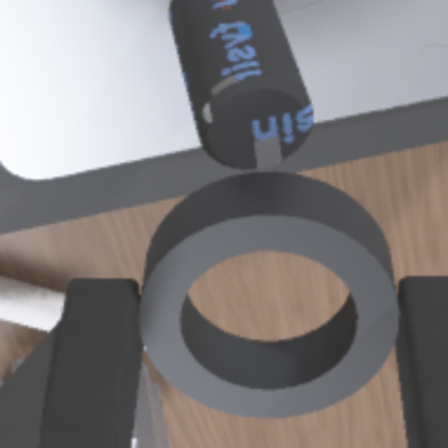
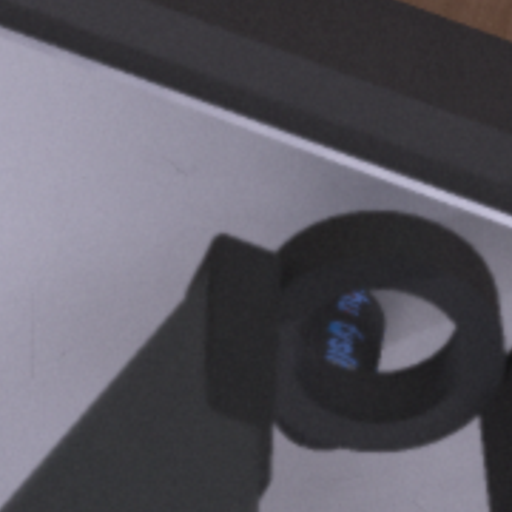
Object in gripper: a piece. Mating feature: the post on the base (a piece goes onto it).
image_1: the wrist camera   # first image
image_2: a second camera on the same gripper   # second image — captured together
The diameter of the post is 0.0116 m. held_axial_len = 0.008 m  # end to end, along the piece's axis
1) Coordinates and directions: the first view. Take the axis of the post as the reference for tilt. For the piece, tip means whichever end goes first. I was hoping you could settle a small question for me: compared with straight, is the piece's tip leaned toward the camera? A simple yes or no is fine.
No
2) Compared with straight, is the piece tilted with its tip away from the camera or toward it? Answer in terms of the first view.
It's tilted with its tip away from the camera.
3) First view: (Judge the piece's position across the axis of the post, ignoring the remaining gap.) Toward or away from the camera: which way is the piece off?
Away from the camera
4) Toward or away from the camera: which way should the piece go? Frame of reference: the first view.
Toward the camera
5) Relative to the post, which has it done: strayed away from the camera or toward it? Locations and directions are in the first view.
away
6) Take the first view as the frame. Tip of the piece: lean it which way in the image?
Left
